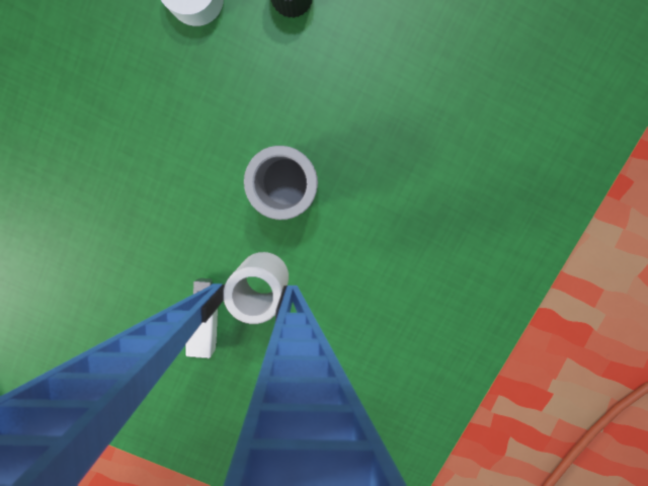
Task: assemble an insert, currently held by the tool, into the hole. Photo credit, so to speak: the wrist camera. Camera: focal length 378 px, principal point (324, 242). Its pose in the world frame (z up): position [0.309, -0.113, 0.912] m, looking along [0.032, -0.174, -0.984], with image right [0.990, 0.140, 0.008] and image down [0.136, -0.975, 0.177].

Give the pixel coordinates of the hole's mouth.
(280, 183)

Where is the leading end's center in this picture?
(263, 276)

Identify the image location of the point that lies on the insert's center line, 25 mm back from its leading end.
(253, 294)

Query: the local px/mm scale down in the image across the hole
2.4

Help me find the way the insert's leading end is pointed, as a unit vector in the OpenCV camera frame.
[-0.01, -0.18, 0.98]

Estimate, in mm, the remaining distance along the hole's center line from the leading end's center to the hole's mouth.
Unclear from nearly end-on: about 0 to 6 mm. A look from the side would settle it.

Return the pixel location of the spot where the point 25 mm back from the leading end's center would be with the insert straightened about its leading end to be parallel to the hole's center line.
(253, 294)

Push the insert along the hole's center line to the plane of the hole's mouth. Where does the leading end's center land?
(265, 274)

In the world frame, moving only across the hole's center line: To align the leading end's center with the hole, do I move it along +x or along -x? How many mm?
+x, 2 mm

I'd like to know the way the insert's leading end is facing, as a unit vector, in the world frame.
[0.00, 0.00, -1.00]

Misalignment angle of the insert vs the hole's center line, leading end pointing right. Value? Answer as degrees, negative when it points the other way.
0

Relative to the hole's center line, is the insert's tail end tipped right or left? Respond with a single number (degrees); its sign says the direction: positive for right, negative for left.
0

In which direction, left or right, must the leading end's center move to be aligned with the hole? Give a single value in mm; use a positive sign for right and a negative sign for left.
7

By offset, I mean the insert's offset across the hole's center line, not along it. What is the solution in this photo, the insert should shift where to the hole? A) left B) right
B

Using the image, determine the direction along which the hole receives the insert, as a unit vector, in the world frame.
[0.00, 0.00, -1.00]

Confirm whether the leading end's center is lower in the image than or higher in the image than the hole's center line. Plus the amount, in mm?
Lower, 39 mm

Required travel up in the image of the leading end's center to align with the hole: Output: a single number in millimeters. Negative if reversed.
39

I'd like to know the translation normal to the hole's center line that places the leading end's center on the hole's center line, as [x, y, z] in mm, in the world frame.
[2.0, 39.9, 0.0]
